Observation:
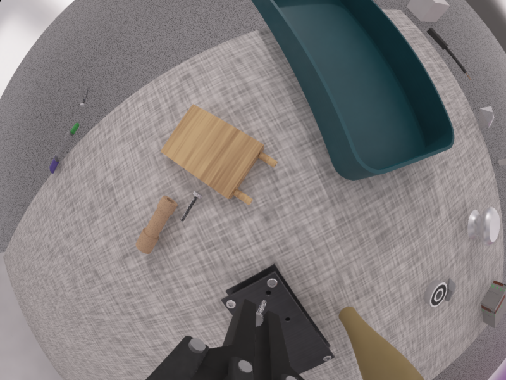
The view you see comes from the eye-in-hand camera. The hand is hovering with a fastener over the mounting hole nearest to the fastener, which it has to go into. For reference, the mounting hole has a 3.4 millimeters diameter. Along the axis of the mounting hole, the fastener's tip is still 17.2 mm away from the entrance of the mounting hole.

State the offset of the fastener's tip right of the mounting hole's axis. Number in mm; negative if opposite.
-3

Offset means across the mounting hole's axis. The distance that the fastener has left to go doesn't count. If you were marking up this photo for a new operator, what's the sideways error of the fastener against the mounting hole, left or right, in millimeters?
Left, 3 mm

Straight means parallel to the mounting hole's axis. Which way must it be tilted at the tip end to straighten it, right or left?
left

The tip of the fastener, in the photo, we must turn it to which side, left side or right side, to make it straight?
left

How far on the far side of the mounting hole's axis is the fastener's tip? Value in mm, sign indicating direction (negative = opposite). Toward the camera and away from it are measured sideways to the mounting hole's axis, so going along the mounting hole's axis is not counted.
-2

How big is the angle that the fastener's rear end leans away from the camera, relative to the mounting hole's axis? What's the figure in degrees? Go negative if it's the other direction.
-7

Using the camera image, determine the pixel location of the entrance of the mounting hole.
(268, 293)

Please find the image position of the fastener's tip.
(264, 302)

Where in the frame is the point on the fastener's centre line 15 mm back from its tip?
(259, 312)

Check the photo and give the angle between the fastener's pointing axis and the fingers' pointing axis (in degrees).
13

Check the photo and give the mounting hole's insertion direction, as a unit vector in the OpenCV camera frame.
[0.06, 0.02, 1.00]

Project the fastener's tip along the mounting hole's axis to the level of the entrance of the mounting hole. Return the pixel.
(264, 290)

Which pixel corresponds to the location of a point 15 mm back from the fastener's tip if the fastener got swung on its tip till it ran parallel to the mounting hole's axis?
(263, 315)
